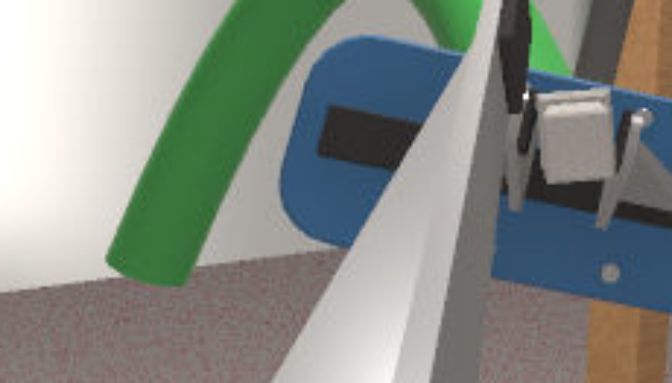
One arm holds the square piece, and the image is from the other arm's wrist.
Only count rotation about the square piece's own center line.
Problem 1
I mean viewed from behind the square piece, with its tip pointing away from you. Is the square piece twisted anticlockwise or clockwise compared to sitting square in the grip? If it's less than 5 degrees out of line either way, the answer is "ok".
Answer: Clockwise

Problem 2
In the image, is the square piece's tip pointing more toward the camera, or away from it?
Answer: Toward
